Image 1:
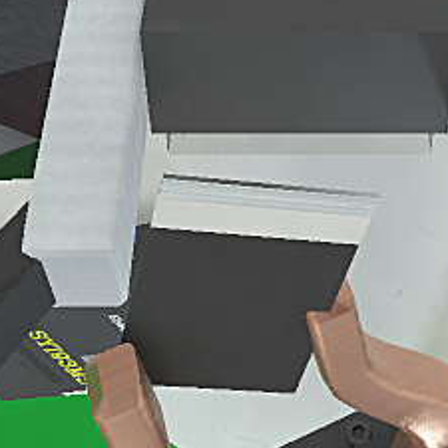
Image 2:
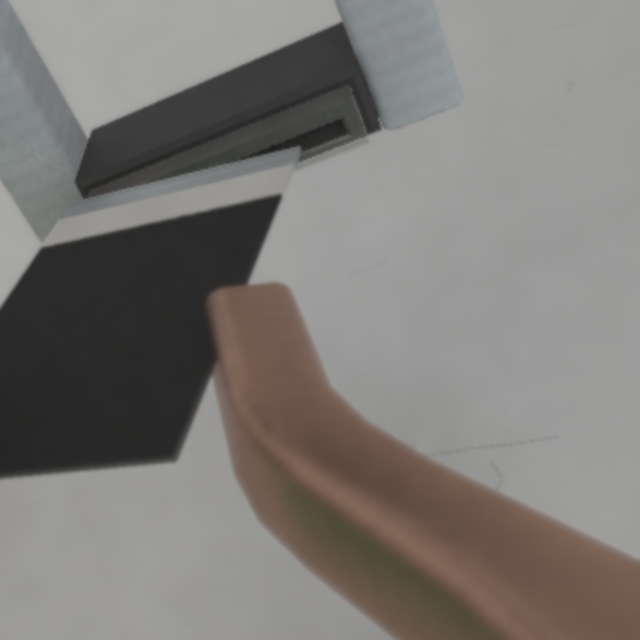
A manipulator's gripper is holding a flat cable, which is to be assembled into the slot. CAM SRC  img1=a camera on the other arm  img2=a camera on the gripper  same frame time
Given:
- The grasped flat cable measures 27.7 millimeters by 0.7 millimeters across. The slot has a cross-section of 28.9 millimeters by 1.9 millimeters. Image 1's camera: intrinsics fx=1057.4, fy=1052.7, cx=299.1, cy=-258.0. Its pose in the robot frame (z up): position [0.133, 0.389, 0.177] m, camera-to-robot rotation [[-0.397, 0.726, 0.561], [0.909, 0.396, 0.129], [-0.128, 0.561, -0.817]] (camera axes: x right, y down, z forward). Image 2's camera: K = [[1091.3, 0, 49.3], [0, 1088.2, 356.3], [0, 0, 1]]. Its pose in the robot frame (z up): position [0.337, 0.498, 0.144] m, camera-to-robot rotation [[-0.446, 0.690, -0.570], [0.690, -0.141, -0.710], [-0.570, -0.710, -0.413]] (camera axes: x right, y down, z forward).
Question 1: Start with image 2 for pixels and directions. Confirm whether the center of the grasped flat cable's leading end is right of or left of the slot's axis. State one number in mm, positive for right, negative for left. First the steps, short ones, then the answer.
Tip at [179, 178], slot at [221, 176]
Gap along the axis ≈ 5.1 mm
Pushed straight in, it lands at [181, 160]
Its miss has a component of 40.8 px left
Scale that way ≈ 8.86 px/mm
Offset = 40.8 / 8.86 = 4.6 mm
Final answer: -4.6
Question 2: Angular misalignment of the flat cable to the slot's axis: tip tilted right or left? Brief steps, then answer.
Tip at [179, 178]
30 mm back along its center line: [91, 336]
If it were straight, that would be at [159, 318]
The difference has a component of 67.7 px left
At about 11.34 px/mm, that's 67.7 / 11.34 = 6.0 mm
Its back end leans asin(6.0 / 30) = 12° that way, so its tip points right
Final answer: Right
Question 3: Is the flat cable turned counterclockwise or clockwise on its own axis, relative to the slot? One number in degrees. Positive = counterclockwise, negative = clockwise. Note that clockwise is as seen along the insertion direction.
-3
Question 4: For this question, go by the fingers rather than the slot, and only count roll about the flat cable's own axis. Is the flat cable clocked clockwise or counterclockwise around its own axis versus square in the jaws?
Counterclockwise
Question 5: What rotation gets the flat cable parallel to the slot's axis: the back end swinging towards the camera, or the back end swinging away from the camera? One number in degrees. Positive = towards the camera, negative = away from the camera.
+6
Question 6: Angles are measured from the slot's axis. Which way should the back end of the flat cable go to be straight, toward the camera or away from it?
Toward the camera, by 6°.
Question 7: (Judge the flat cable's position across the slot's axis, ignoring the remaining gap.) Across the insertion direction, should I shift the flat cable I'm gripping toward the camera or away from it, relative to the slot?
I should shift it away from the camera.
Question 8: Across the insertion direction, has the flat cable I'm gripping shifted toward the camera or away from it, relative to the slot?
It has shifted toward the camera.
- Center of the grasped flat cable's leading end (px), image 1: [273, 186]
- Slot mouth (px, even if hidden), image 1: [299, 135]
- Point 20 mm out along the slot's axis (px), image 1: [299, 231]
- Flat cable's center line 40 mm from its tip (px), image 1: [214, 356]
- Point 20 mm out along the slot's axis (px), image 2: [216, 258]
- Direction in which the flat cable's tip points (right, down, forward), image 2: [0.35, -0.59, 0.73]
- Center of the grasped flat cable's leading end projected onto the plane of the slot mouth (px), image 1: [272, 160]
